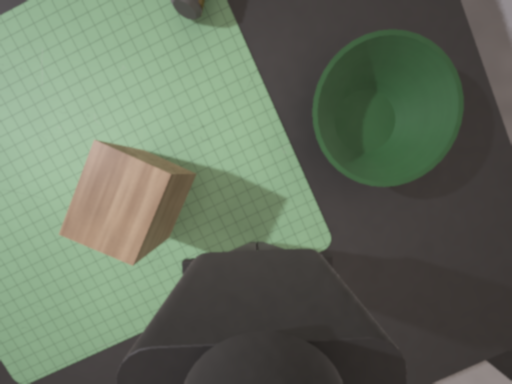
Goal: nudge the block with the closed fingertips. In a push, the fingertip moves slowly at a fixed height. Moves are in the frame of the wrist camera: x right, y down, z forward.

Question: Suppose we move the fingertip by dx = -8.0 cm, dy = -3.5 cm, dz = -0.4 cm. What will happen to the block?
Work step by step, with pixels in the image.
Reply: The push goes from [256, 243] to [161, 202].
In the image, it goes mostly left.
The center of mass is at [139, 199]. Projected to the push's height, it's at [150, 196].
The push's line passes through the center of mass.
Pushing left, through the center of mass, slides it with almost no turn.
Answer: It slides along with almost no turn.

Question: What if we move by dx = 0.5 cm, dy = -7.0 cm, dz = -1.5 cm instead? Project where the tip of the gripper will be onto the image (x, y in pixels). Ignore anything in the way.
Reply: [263, 160]

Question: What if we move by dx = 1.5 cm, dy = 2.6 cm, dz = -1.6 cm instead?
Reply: [275, 282]
